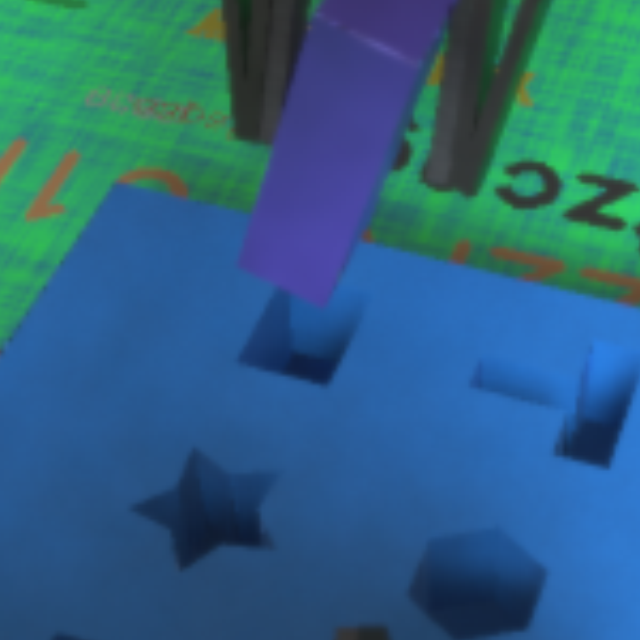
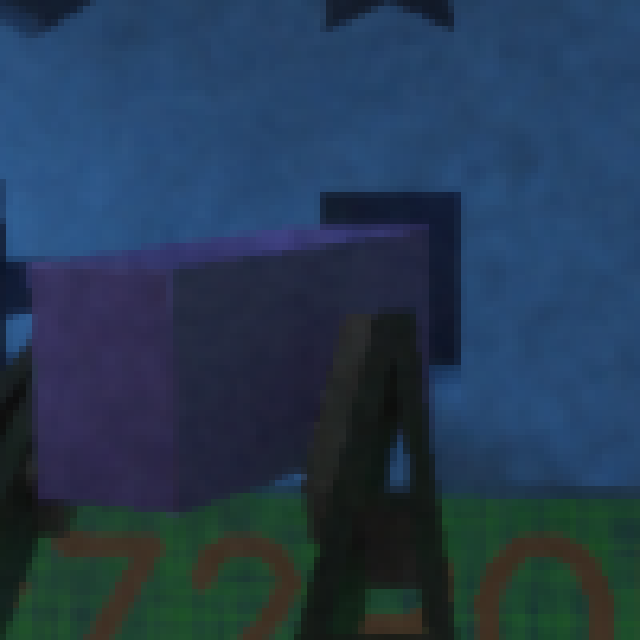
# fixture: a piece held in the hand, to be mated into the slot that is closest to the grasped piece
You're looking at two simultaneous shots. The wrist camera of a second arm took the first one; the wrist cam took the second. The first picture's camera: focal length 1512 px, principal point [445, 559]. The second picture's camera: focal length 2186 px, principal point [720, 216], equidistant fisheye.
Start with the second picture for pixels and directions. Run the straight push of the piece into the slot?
No. Swing the piece's tail end 18° right, pivoting on its tip. Move the piece 2 mm toward the top of the picture. Then guide it straight in.
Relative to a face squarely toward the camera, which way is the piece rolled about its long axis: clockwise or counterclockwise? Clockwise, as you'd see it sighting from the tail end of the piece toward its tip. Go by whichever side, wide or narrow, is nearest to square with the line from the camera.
clockwise
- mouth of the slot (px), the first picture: [306, 327]
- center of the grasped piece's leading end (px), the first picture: [304, 244]
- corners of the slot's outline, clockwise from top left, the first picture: [285, 270], [374, 293], [327, 387], [235, 362]
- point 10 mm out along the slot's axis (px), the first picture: [300, 262]
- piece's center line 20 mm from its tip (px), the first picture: [352, 110]
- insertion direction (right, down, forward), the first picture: [-0.01, 0.57, 0.82]
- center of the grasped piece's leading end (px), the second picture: [367, 325]
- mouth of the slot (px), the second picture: [390, 290]
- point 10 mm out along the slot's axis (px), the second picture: [369, 303]
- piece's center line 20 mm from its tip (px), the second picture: [226, 358]
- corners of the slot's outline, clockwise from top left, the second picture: [319, 193], [459, 193], [461, 388], [322, 387]
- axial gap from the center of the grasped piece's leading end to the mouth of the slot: 11 mm
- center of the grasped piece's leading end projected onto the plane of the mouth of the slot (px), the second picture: [391, 310]
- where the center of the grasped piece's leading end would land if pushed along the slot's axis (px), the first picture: [310, 317]
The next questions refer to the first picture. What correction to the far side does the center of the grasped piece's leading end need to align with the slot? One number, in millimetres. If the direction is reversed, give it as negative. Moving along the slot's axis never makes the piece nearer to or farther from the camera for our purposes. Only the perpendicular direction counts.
-1
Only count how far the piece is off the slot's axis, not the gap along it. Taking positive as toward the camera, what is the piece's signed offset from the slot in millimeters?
-1 mm
